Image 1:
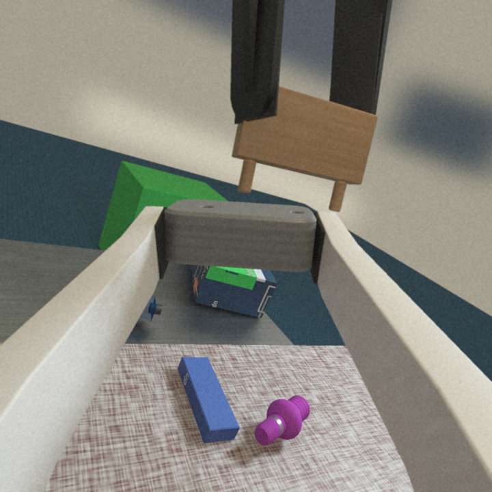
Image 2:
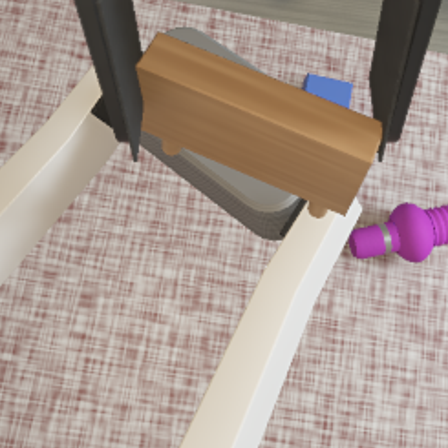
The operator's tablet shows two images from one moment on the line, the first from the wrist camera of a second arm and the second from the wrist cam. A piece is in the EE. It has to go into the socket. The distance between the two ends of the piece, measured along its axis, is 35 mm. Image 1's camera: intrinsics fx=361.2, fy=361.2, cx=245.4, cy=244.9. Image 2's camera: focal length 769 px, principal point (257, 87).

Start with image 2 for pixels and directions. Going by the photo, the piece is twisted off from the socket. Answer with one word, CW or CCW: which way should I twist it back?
CW

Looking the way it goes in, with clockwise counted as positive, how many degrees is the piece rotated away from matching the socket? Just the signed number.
-17.6

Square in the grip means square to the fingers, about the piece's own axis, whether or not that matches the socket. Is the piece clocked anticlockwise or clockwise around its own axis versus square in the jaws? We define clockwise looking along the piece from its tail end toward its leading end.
Clockwise

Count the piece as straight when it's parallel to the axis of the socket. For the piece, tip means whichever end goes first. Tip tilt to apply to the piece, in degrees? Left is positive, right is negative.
-11.8°

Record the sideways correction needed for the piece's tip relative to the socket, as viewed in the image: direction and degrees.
Right, 11.8°

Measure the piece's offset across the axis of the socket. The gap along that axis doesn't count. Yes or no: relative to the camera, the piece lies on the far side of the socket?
No

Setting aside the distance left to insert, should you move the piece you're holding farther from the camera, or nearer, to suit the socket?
Farther

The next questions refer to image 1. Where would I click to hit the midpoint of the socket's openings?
(251, 209)

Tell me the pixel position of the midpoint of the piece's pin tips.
(290, 202)

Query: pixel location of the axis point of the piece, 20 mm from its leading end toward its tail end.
(303, 145)

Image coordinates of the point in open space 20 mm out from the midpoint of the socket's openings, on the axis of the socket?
(254, 156)

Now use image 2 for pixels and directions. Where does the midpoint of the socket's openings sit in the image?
(231, 122)

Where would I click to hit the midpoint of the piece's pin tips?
(243, 178)

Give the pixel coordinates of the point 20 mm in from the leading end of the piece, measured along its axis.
(252, 134)

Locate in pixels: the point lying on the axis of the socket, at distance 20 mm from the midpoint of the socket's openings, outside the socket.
(219, 77)

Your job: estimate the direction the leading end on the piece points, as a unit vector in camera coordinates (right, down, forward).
[-0.11, 0.54, 0.83]

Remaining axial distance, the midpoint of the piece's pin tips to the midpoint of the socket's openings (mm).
5 mm

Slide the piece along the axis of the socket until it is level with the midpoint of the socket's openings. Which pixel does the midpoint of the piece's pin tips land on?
(246, 188)

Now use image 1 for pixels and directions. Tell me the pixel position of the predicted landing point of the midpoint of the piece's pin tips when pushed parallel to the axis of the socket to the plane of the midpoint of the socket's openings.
(289, 217)

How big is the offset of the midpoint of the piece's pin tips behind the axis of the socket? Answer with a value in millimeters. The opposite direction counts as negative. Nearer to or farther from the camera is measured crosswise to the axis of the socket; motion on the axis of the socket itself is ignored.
-11

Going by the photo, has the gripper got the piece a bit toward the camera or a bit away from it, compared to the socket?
A bit toward the camera, 11 mm.
